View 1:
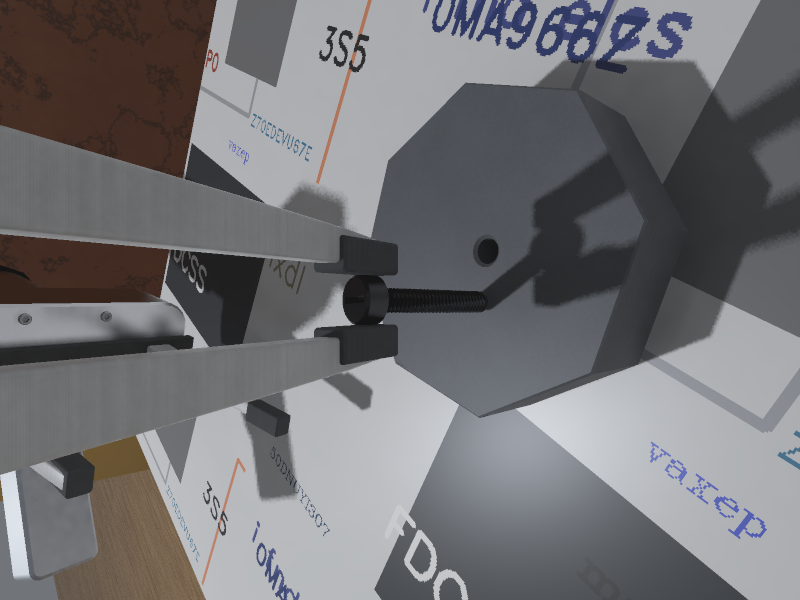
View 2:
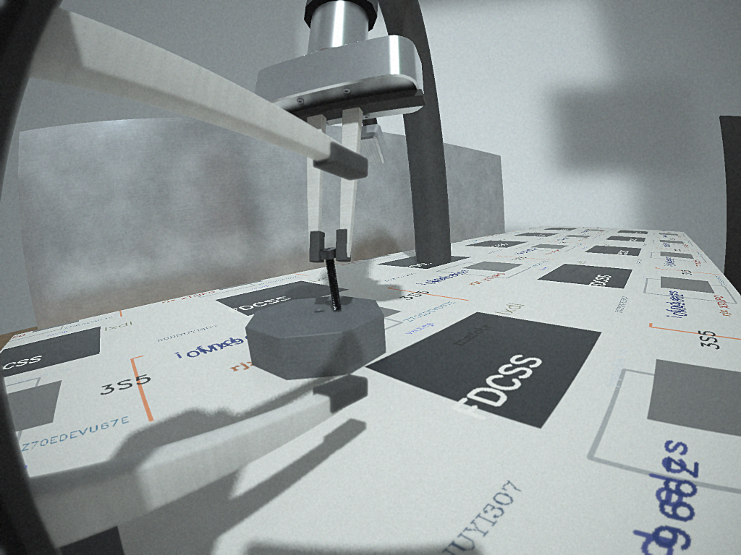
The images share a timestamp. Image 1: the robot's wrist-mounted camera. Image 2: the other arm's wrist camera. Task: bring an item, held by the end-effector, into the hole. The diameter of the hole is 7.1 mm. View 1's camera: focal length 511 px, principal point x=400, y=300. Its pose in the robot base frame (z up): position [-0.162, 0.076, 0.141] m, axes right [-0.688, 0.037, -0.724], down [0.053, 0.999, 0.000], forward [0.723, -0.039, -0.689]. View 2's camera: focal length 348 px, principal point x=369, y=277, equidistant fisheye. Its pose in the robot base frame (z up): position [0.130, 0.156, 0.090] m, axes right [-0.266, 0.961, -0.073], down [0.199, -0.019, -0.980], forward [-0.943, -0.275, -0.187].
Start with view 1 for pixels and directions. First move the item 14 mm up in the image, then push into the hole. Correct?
No. Tilt the item's tail end 6 deg toward the camera, pivoting on its tip. Then make that move, and slide it straight in.
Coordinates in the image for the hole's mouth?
x=485, y=250
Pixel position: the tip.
x=480, y=301
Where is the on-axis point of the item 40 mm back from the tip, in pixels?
x=357, y=299
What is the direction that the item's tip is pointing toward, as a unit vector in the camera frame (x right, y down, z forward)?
[0.79, 0.01, 0.61]
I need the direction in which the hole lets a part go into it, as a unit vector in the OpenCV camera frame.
[0.72, 0.00, 0.69]
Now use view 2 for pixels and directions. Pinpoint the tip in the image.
x=337, y=309
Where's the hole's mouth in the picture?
x=319, y=310
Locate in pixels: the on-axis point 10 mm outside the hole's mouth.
x=317, y=296
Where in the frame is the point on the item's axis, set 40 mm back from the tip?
x=328, y=250
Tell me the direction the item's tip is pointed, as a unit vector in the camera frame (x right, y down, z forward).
[0.12, 0.95, 0.28]
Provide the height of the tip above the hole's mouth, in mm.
2 mm
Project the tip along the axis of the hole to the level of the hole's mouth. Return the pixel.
x=337, y=311
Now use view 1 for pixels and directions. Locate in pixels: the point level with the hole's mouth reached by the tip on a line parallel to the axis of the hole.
x=484, y=301
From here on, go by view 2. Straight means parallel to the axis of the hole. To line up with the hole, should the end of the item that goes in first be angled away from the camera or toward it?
toward
